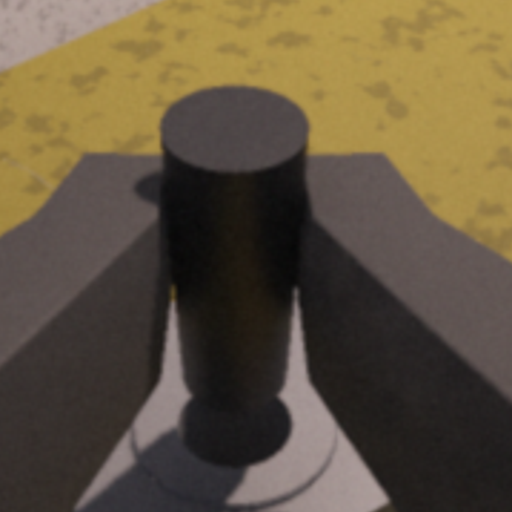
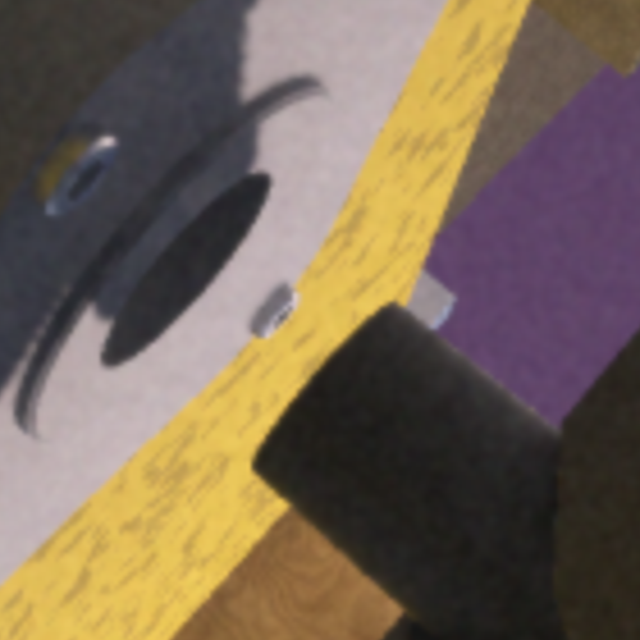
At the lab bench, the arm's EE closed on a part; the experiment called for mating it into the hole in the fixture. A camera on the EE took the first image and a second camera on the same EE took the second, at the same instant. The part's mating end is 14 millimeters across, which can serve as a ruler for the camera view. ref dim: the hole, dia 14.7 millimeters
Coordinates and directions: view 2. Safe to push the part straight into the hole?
Yes. It's lined up and straight, so slide it straight in.

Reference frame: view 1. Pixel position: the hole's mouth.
[235, 423]

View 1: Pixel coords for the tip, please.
[234, 372]

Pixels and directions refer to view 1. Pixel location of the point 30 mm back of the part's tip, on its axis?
[234, 187]

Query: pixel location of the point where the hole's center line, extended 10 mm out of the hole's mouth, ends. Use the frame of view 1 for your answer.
[235, 375]

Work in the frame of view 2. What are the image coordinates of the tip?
[324, 386]

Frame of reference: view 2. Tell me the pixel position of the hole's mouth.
[187, 270]

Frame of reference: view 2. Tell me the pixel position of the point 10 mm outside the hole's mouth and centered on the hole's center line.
[315, 380]

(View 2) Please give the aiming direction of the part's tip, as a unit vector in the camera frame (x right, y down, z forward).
[-0.76, -0.65, -0.07]

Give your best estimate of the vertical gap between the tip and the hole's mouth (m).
0.011 m

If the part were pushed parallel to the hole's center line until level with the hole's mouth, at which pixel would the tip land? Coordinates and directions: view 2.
[187, 269]

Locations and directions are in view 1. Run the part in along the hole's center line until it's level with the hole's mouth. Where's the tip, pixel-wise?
[234, 423]
